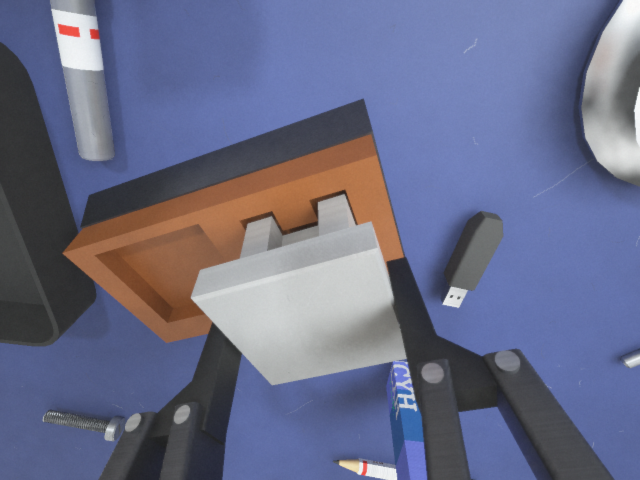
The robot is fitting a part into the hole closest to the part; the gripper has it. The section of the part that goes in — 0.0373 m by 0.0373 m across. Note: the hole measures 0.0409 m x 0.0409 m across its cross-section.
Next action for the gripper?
It's lined up and straight, so push it straight in.

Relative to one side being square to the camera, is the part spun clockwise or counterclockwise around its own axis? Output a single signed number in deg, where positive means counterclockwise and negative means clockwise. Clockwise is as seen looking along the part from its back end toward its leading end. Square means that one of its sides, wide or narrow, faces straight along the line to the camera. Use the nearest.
19.8

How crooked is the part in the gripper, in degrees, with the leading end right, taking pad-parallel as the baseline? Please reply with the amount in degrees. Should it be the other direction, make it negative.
-1.2
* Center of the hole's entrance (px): (310, 245)
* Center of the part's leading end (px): (312, 246)
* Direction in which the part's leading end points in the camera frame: [-0.02, -0.65, 0.76]
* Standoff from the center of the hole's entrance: 1 mm
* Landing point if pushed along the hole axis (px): (312, 245)
